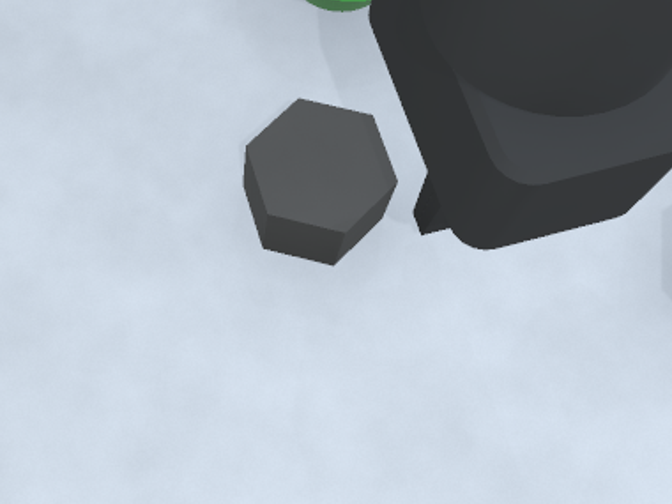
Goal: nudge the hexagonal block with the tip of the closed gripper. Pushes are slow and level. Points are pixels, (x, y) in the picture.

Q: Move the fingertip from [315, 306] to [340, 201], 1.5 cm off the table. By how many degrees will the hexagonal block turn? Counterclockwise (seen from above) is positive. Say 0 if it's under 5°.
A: 31
